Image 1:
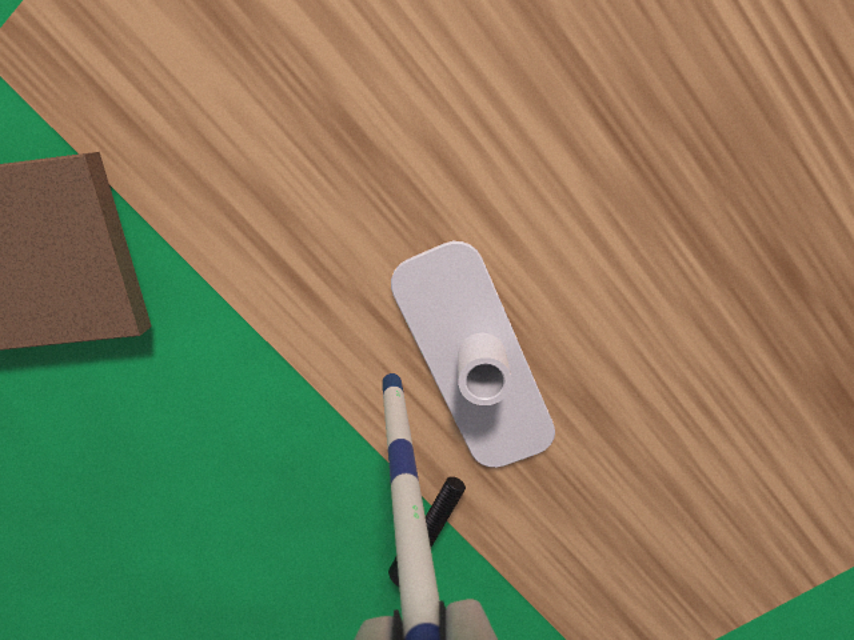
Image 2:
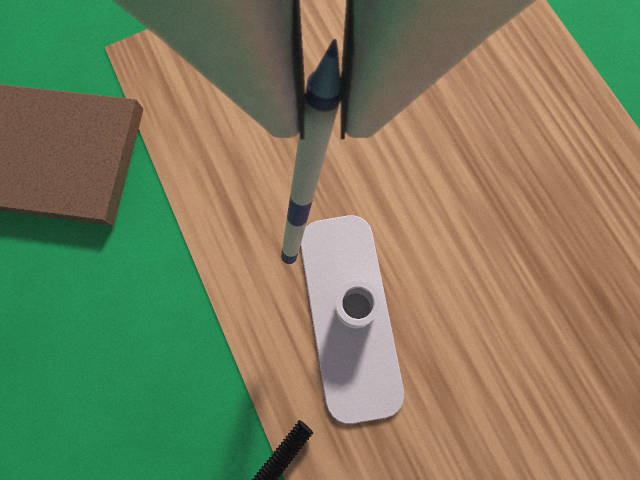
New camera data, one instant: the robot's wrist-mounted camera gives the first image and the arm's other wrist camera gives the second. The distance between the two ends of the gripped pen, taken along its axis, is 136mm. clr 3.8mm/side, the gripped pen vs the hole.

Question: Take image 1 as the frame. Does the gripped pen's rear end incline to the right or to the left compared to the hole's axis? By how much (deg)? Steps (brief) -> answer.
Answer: Leading end at (391, 381)
50 mm back along its center line: (400, 446)
If it were straight, that would be at (376, 461)
The difference has a component of 23.6 px to the right
At about 3.57 px/mm, that's 23.6 / 3.57 = 6.6 mm
Its rear end leans asin(6.6 / 50) = 8° that way, so its leading end points to the left
=> right, 8°
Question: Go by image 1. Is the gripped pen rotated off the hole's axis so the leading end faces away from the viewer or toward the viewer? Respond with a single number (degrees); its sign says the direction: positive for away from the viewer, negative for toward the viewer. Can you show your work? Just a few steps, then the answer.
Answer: If it were straight, the gripped pen would be seen about 27° from end-on
It's seen about 21° from end-on
Its rear end leans 27 - 21 = 6° toward the viewer, so its leading end points away from the viewer
=> +6
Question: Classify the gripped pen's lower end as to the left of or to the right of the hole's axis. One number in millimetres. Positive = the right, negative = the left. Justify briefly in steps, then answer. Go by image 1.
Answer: Leading end at (391, 381), hole at (485, 382)
Gap along the axis ≈ 20.2 mm
Pushed straight in, it lands at (396, 358)
Its miss has a component of 89.5 px to the left
Scale that way ≈ 2.57 px/mm
Offset = 89.5 / 2.57 = 34.8 mm
=> -34.8
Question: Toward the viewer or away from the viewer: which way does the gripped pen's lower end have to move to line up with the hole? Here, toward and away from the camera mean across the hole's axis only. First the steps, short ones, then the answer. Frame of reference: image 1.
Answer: Leading end at (391, 381), hole at (485, 382)
Gap along the axis ≈ 20.2 mm
Pushed straight in, it lands at (396, 358)
Its miss has a component of 21.3 px toward the viewer
Scale that way ≈ 2.33 px/mm
Offset = 21.3 / 2.33 = 9.1 mm
=> away
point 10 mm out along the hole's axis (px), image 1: (486, 394)
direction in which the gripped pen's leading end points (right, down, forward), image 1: [-0.10, -0.26, 0.96]
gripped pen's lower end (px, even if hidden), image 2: (288, 257)
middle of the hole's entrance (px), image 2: (357, 303)
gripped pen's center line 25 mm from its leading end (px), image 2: (292, 240)
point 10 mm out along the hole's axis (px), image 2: (358, 300)
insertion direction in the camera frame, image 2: [0.04, 0.24, 0.97]
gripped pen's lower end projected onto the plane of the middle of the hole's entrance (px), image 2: (293, 265)
